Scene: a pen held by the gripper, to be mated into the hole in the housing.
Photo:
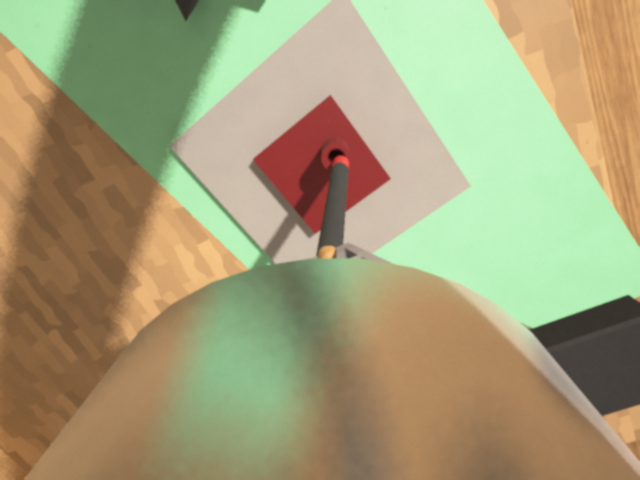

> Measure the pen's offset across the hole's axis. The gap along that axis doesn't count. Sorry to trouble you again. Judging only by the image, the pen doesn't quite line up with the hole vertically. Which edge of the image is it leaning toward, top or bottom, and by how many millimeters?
Bottom, 3 mm
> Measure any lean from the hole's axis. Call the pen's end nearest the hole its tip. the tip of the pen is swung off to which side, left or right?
right
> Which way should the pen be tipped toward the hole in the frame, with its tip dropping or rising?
dropping
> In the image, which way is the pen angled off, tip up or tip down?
Tip up
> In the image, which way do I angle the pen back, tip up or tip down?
Tip down
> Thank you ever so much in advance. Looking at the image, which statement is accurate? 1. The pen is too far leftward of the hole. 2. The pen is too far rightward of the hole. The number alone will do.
2
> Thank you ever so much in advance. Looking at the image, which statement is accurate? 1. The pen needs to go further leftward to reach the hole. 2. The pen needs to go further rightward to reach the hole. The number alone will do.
1
